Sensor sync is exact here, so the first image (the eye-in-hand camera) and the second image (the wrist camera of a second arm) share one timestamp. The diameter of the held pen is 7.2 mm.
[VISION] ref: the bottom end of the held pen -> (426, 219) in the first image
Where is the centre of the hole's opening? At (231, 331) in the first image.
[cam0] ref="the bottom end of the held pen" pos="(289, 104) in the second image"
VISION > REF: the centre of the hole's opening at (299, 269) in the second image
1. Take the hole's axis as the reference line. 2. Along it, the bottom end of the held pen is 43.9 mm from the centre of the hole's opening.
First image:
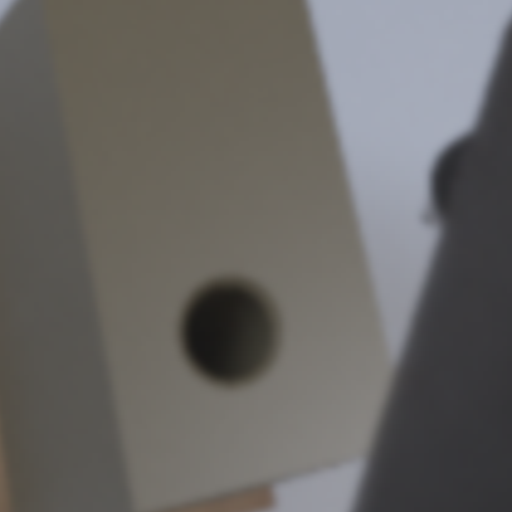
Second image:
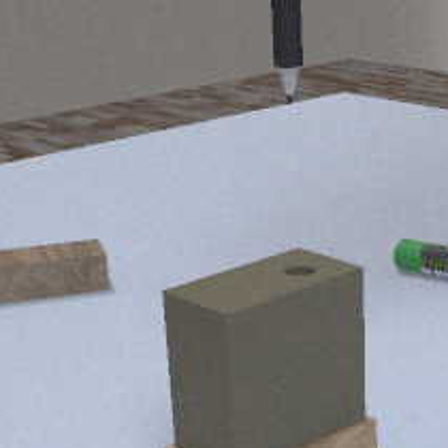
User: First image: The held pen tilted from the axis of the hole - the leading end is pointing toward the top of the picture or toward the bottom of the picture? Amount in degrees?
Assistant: 1° down
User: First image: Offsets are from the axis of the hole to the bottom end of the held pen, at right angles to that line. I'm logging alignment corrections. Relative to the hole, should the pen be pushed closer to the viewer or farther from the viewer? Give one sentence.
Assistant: It should be pushed closer to the viewer.
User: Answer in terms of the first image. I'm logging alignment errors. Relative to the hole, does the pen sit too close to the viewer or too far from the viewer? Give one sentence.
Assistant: It sits too far from the viewer.
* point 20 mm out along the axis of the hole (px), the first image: (306, 291)
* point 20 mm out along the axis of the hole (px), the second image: (297, 196)
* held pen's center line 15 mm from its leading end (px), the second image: (287, 43)
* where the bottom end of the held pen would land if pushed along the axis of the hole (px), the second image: (295, 269)
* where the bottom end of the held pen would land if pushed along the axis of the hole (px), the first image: (237, 320)
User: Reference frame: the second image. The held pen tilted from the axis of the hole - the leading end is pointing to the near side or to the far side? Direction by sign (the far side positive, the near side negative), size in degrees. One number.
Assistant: +1
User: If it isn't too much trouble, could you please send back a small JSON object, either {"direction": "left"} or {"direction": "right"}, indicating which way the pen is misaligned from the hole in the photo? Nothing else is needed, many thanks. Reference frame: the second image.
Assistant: {"direction": "left"}
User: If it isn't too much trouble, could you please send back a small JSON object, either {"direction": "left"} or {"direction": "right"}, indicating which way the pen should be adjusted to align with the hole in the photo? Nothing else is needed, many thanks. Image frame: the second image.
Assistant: {"direction": "right"}
